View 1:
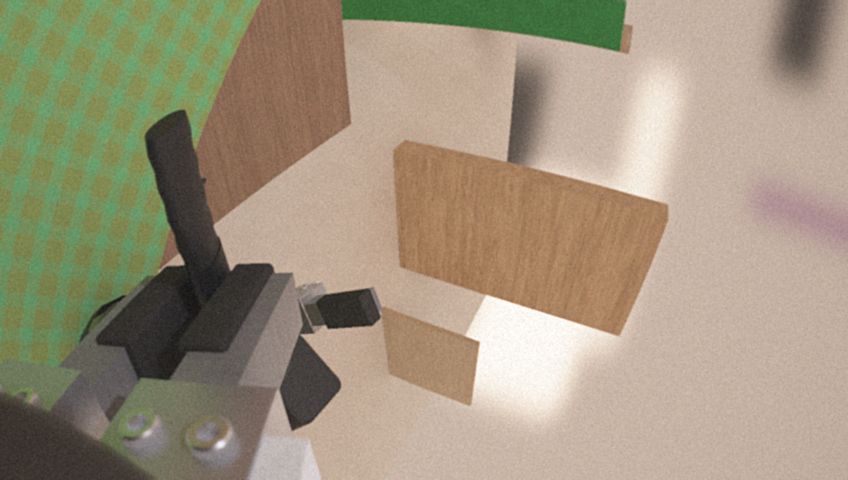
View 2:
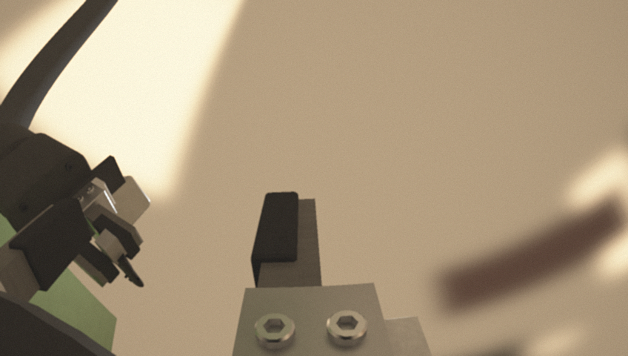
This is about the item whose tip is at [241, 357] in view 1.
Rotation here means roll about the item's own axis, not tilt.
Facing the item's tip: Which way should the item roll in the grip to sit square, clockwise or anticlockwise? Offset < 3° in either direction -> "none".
none
